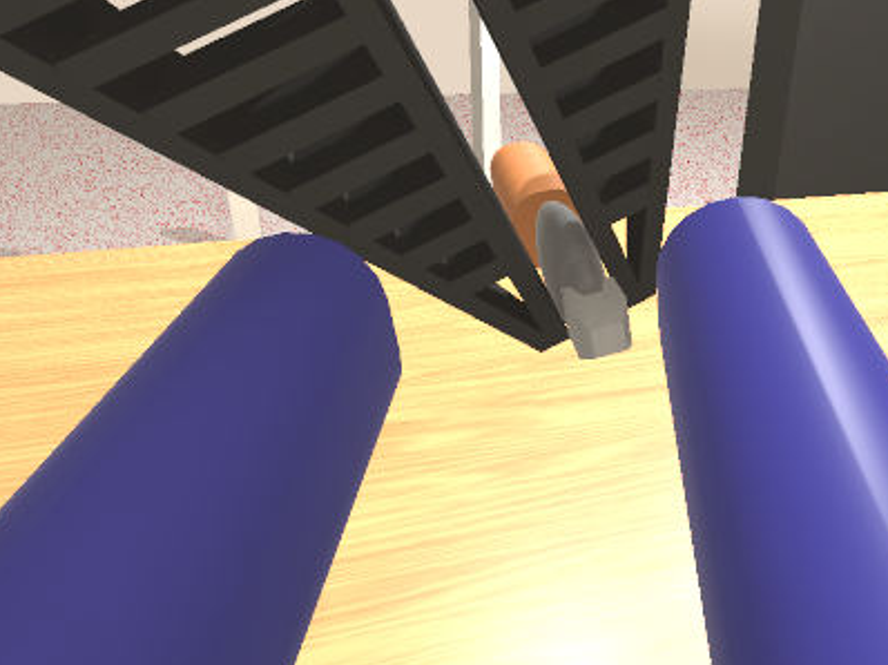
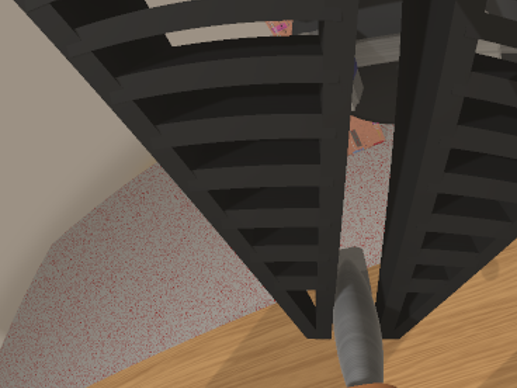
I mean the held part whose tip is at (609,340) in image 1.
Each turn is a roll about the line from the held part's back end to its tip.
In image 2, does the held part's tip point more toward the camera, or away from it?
Away

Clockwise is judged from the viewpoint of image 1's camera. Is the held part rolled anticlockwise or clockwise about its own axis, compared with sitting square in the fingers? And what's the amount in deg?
16 degrees clockwise

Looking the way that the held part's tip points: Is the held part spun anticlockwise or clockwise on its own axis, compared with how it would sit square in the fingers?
Anticlockwise
